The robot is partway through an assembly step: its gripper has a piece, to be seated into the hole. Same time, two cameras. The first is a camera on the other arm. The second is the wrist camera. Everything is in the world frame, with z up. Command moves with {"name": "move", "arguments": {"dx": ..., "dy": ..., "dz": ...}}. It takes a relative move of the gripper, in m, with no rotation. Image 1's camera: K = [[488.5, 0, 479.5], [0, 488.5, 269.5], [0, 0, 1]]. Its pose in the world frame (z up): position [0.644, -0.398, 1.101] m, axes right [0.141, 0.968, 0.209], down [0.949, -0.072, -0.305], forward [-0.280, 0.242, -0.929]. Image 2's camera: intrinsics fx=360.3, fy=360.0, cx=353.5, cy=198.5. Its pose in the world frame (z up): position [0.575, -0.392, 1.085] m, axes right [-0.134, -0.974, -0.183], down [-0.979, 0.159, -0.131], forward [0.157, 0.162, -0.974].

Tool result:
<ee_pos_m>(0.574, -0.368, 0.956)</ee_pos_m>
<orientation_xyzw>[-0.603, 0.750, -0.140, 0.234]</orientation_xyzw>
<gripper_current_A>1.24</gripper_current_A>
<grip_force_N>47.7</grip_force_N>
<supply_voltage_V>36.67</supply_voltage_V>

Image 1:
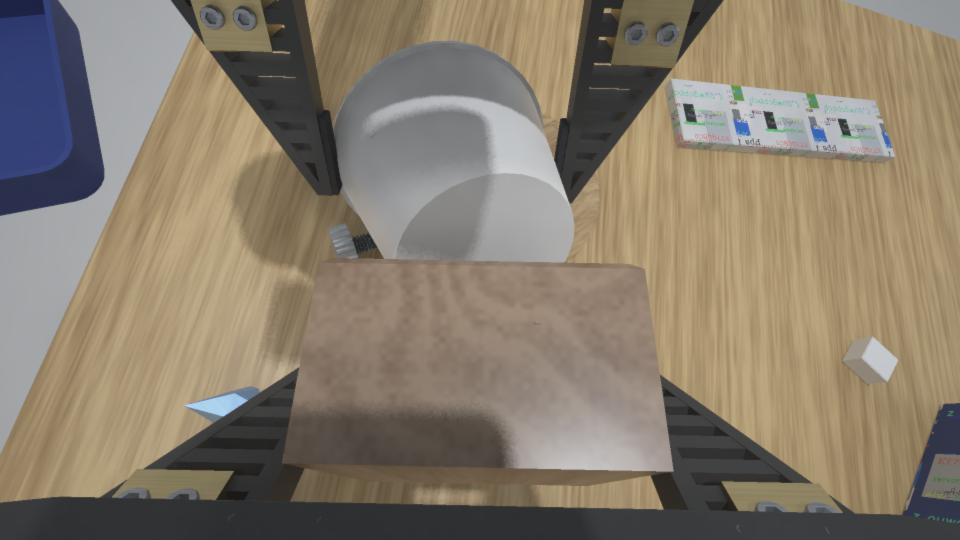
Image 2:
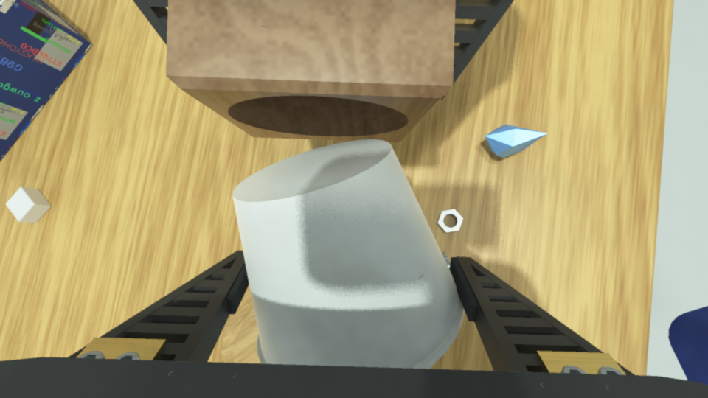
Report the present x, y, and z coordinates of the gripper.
(0.574, -0.368, 0.956)
